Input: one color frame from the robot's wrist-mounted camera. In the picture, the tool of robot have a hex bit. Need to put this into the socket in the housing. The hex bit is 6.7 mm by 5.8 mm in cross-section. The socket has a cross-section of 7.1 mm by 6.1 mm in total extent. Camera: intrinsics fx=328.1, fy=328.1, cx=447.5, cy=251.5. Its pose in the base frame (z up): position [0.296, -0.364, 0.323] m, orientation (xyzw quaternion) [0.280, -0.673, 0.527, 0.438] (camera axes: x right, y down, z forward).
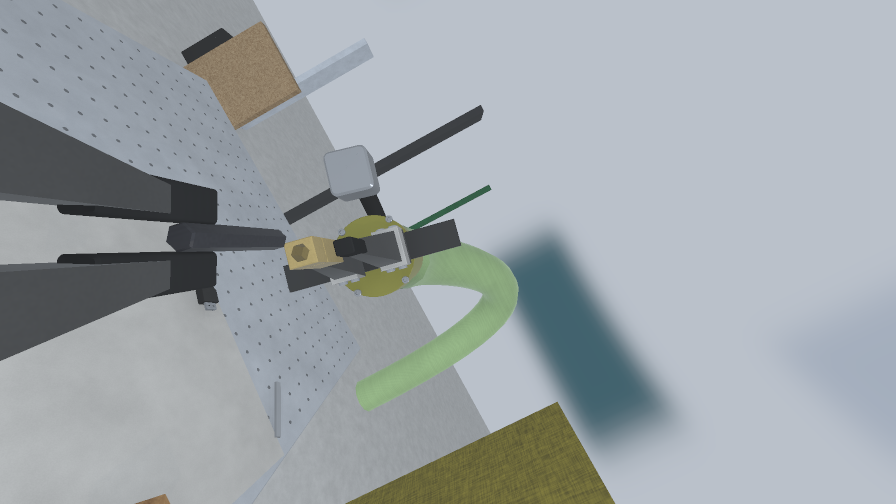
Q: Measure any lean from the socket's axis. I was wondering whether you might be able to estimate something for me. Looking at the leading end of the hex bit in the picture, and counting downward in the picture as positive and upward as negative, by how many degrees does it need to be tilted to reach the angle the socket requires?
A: +3°

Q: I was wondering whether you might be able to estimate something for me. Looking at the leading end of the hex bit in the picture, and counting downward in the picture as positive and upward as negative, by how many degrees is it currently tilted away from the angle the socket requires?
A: -3°
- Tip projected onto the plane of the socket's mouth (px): (298, 242)
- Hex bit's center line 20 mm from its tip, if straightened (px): (235, 234)
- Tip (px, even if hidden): (277, 239)

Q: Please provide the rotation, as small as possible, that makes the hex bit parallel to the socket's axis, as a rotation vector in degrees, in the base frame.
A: [1, 0, -3]
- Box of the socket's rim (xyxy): [291, 243, 309, 261]
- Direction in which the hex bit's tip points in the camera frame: [0.03, -0.02, 1.00]

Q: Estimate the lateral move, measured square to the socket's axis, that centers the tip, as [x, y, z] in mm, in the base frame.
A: [-3.6, 1.3, -1.0]
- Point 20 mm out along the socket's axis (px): (268, 251)
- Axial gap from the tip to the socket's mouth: 14 mm
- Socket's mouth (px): (300, 252)

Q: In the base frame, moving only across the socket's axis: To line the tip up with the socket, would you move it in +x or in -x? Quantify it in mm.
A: 4 mm -x
